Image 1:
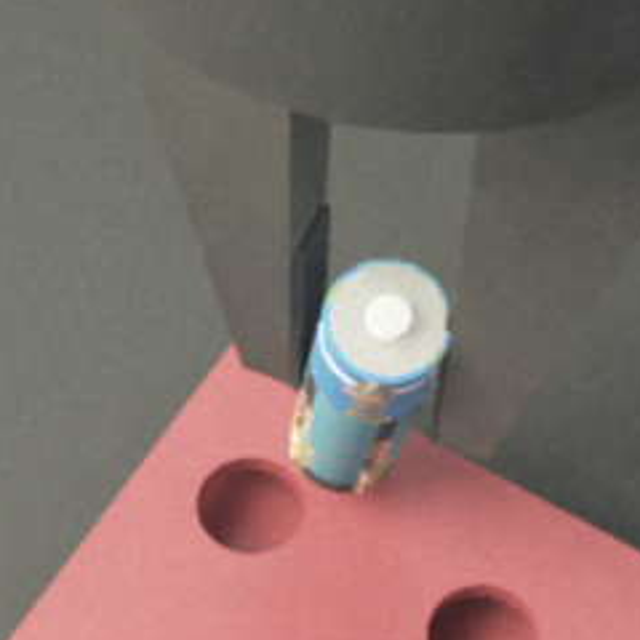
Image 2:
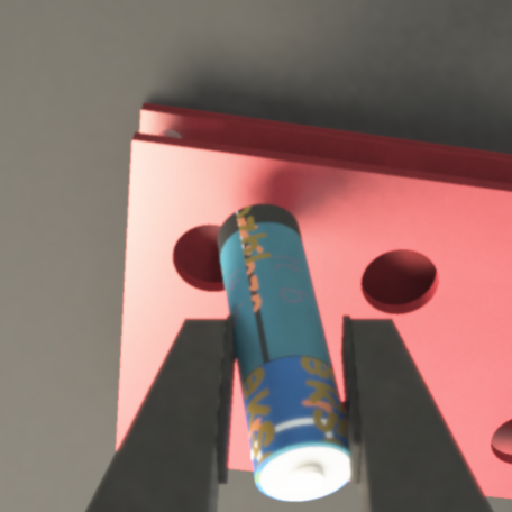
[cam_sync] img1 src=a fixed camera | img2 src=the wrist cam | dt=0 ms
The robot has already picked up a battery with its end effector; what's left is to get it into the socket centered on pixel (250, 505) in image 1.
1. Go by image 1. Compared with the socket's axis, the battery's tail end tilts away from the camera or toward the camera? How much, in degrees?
toward, 14 deg
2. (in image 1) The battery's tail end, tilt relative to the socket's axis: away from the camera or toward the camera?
toward
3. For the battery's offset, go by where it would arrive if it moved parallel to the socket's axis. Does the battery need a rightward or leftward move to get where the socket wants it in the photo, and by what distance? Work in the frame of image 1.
Leftward, 11.9 mm
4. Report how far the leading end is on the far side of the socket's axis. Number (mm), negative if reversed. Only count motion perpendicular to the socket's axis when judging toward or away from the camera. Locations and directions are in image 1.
+5.8
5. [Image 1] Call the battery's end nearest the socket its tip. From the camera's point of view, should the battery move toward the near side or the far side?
Toward the near side.
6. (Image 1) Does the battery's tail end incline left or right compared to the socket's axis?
right
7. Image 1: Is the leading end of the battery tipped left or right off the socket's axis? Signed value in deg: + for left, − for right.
+4
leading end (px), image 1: (343, 441)
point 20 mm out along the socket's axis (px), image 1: (250, 430)
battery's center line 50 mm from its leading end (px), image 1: (388, 319)
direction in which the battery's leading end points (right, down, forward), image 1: [-0.03, 0.25, 0.97]
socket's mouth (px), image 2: (211, 259)
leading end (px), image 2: (258, 234)
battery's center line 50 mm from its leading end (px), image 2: (306, 474)
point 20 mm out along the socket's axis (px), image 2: (204, 321)
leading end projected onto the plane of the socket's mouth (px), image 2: (259, 212)
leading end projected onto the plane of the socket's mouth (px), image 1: (341, 470)
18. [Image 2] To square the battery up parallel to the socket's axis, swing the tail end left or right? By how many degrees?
left, 10 deg
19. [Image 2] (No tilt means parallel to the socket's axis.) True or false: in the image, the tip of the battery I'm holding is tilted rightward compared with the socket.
False
